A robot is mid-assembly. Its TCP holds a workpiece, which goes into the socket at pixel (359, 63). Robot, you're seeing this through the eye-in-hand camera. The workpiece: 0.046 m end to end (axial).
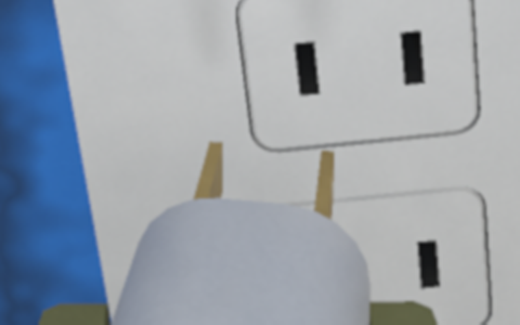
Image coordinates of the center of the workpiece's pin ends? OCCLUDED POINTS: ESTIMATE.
x=271, y=168
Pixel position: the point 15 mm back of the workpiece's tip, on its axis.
x=255, y=256
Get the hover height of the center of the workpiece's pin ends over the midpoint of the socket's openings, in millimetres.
9.3
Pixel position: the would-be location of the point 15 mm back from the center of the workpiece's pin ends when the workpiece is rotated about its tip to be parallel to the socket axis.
x=276, y=261
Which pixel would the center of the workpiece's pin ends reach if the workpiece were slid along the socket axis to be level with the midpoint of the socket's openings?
x=269, y=120
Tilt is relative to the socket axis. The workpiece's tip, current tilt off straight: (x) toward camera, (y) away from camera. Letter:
y
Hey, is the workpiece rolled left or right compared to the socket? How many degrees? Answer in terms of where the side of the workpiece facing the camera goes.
6° right
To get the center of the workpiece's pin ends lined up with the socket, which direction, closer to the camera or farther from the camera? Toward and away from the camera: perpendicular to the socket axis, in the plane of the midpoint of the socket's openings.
Closer
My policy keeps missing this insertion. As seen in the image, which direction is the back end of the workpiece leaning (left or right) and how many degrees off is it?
Left, 8 degrees
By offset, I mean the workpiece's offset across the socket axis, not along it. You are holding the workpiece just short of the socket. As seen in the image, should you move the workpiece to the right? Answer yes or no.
Yes
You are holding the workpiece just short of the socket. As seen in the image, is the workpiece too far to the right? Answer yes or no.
No
